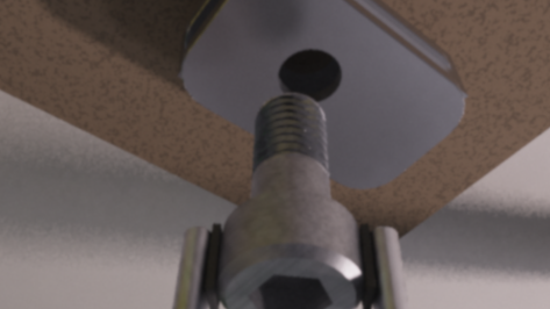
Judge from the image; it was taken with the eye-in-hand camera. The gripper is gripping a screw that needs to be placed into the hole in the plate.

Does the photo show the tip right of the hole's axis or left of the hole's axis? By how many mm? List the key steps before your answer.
Tip at (290, 120), hole at (309, 77)
Gap along the axis ≈ 27.7 mm
Pushed straight in, it lands at (285, 65)
Its miss has a component of 22.8 px left
Scale that way ≈ 3.18 px/mm
Offset = 22.8 / 3.18 = 7.2 mm
=> 7.2 mm left
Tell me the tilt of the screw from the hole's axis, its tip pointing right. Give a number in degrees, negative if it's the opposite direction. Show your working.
Tip at (290, 120)
50 mm back along its center line: (290, 258)
If it were straight, that would be at (303, 260)
The difference has a component of 12.0 px left
At about 4.52 px/mm, that's 12.0 / 4.52 = 2.7 mm
Its back end leans asin(2.7 / 50) = 3° that way, so its tip points right
=> +3
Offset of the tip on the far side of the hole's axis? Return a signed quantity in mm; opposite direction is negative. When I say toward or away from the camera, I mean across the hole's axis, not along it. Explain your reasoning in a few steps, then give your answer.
Tip at (290, 120), hole at (309, 77)
Gap along the axis ≈ 27.7 mm
Pushed straight in, it lands at (285, 65)
Its miss has a component of 15.1 px closer to the camera
Scale that way ≈ 2.71 px/mm
Offset = 15.1 / 2.71 = 5.6 mm
=> -5.6
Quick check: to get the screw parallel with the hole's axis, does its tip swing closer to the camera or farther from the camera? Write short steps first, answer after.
If it were straight, the screw would be seen about 38° from end-on
It's seen about 37° from end-on
Its back end leans 38 - 37 = 1° closer to the camera, so its tip points farther from the camera
=> Closer
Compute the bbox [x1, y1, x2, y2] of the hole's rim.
[277, 49, 341, 103]
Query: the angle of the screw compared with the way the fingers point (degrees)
2
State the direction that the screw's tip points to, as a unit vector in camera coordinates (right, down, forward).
[0.00, -0.71, 0.70]
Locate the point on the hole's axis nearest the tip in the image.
(317, 132)
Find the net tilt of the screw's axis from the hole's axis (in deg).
3
